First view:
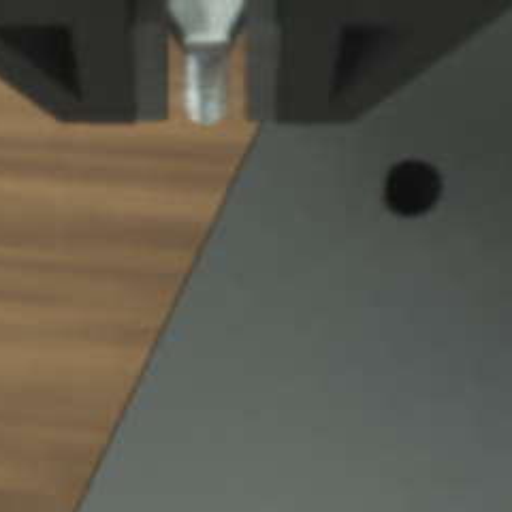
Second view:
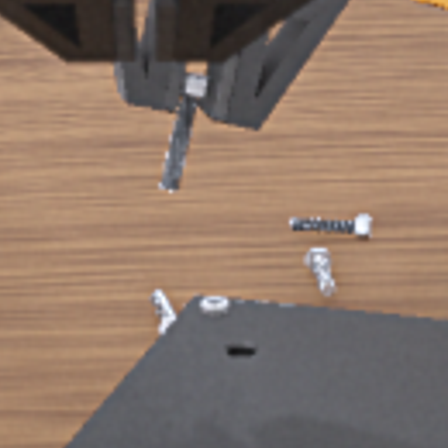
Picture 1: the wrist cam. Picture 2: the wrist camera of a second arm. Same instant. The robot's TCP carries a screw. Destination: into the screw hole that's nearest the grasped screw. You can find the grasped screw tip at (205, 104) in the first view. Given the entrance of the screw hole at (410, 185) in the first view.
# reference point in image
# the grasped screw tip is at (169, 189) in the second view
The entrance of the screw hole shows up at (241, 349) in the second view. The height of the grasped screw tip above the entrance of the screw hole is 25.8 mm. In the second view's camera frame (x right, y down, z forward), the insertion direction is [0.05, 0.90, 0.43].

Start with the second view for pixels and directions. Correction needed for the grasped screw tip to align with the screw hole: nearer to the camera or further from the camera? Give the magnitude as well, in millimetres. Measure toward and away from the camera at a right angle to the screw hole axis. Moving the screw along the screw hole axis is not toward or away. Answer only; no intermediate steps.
Further, 0.5 mm
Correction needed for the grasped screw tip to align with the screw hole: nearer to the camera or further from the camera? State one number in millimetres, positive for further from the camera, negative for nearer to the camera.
+0.5
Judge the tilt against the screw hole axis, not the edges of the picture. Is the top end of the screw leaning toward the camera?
No
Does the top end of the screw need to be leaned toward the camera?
Yes
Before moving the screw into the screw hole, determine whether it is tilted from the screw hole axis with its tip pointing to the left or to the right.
Left
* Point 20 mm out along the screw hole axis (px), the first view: (356, 125)
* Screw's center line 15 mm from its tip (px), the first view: (205, 15)
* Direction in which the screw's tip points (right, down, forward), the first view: [0.00, 0.16, 0.99]
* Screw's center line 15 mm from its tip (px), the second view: (192, 86)
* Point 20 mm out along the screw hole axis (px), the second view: (237, 223)
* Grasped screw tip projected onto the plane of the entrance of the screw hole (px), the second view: (177, 353)
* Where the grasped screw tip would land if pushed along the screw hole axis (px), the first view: (294, 183)
